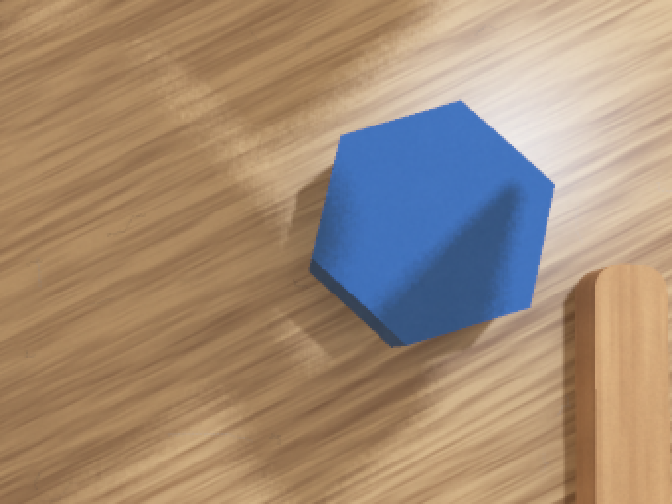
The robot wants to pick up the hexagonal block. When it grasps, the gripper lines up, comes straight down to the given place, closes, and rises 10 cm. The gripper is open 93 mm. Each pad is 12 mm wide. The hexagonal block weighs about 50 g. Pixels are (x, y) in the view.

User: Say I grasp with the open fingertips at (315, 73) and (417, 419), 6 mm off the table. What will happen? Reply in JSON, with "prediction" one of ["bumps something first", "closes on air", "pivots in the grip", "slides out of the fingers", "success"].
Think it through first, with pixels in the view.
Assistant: Way in: clear.
The fingers overlap it by 18 mm from their tips.
Width at the pads: 50 mm
Once gripped, the pads press on it head-on.
Weight: about 50 g
Center of mass: (424, 230), 14 mm horizontally from the middle of where it's gripped
The pads can hold that.
Answer: {"prediction": "success"}
